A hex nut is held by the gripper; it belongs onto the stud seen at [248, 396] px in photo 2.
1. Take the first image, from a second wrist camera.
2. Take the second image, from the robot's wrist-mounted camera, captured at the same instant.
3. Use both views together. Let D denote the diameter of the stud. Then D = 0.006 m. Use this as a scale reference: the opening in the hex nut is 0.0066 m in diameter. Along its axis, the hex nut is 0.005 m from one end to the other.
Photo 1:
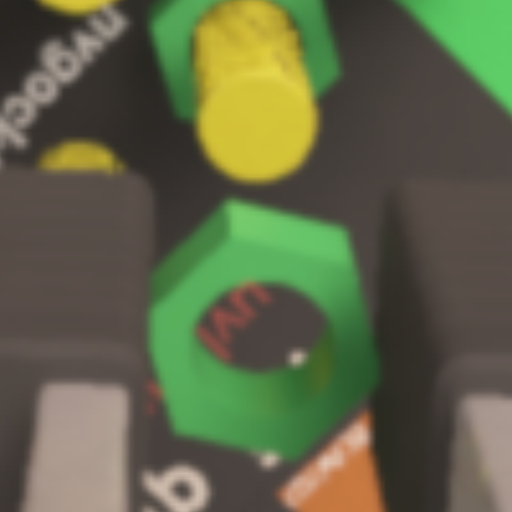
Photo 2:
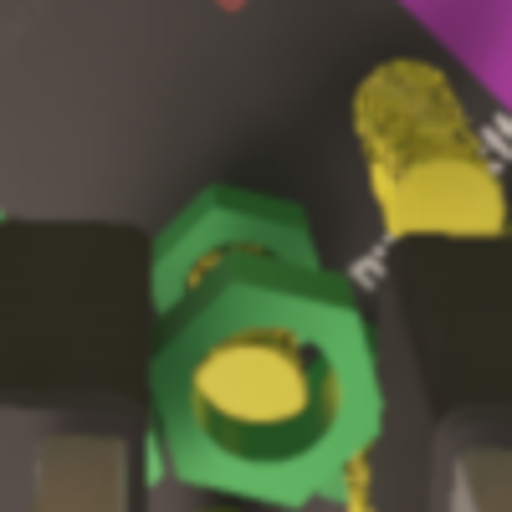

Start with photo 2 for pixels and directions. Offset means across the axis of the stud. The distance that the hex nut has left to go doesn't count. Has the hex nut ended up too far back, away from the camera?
No

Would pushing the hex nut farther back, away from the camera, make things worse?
No

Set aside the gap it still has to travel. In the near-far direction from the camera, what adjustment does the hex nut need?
Move it farther from the camera.

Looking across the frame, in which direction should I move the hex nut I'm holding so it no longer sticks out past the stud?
To the left.

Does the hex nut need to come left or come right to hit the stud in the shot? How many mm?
Left, 0.8 mm

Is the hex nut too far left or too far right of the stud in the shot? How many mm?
Right, 0.8 mm
